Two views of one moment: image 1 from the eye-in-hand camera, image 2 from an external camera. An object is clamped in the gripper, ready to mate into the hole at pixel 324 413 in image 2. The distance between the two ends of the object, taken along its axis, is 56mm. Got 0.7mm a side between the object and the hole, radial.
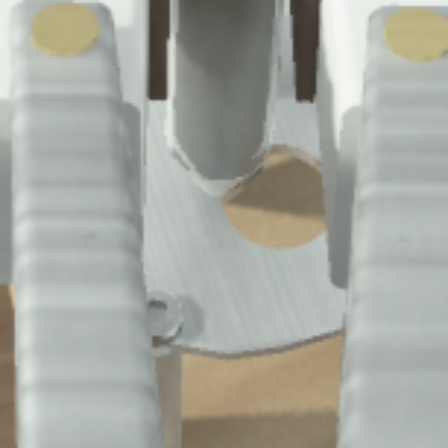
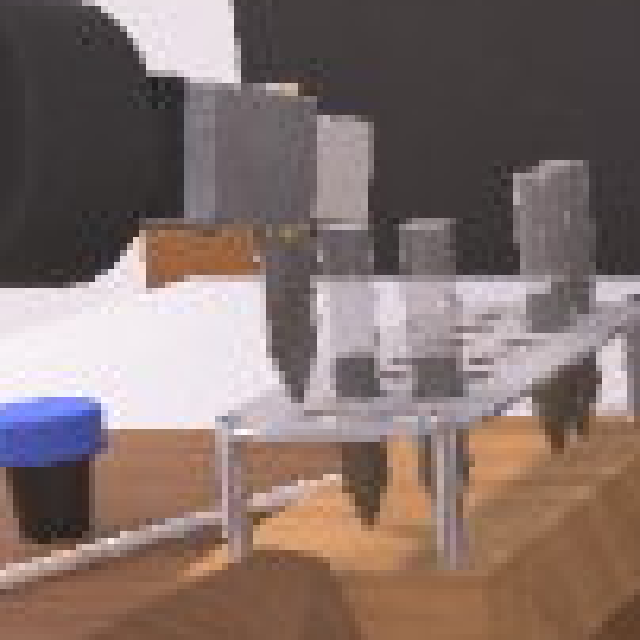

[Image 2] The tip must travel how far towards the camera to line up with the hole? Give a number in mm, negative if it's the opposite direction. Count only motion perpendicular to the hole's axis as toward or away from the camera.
4.1
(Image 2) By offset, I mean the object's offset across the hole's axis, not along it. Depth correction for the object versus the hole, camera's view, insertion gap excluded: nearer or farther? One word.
nearer
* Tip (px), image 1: (216, 185)
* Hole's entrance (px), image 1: (278, 195)
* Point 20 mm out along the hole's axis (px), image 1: (288, 75)
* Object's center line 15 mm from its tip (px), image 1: (221, 95)
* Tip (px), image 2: (298, 402)
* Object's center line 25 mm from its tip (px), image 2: (286, 265)
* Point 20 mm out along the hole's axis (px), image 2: (314, 303)
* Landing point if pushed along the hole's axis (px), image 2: (299, 411)
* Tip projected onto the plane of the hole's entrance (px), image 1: (215, 194)
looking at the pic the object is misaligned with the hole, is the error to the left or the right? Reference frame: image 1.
to the left
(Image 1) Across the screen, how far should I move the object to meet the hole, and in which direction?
6.1 mm to the right
